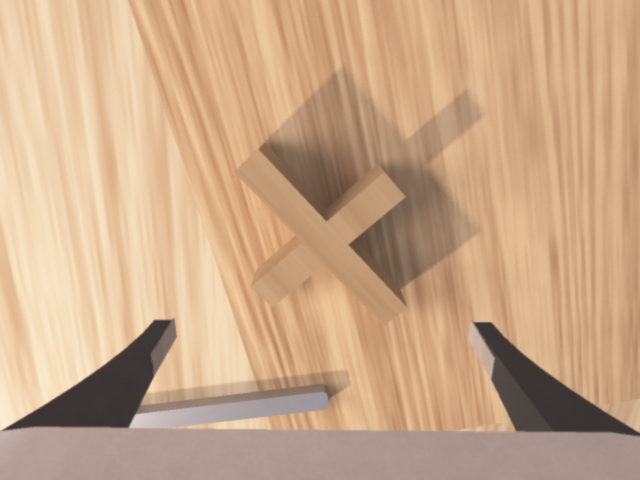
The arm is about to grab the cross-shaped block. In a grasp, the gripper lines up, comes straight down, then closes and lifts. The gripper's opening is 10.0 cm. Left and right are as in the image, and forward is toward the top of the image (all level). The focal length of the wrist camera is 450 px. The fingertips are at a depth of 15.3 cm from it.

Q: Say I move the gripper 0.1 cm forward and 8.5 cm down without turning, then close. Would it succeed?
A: Yes

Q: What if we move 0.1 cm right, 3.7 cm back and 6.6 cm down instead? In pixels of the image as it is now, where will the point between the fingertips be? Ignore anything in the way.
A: [324, 324]

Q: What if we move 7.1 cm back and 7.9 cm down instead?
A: [322, 365]
